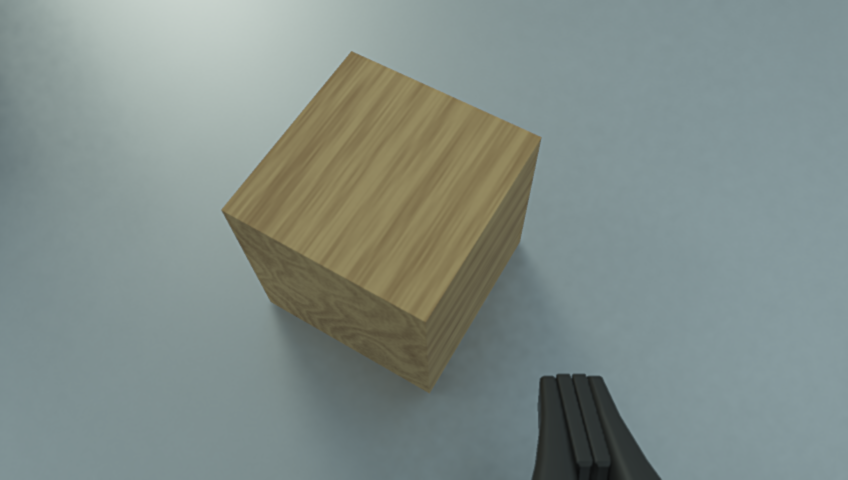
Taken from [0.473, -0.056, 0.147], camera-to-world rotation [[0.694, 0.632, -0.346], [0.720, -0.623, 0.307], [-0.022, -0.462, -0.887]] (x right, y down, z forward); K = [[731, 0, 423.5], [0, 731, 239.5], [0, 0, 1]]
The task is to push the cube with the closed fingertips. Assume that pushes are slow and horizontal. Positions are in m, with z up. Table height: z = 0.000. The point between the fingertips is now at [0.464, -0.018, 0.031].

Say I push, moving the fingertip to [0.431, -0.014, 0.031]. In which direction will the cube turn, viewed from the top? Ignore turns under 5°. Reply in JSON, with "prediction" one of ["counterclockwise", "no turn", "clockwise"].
{"prediction": "no turn"}

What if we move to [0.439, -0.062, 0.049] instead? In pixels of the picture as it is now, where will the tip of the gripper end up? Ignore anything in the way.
[226, 452]
